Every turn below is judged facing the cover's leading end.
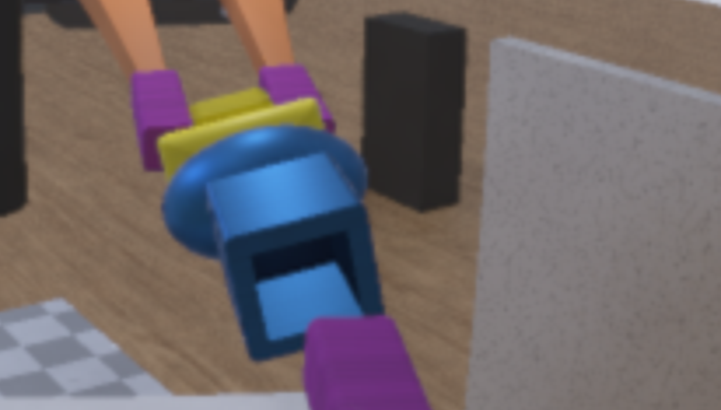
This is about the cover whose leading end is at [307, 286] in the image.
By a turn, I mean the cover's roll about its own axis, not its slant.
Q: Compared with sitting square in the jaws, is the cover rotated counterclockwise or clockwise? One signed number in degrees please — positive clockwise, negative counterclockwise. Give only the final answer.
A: -12
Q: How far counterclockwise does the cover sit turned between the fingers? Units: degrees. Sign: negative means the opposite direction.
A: +12
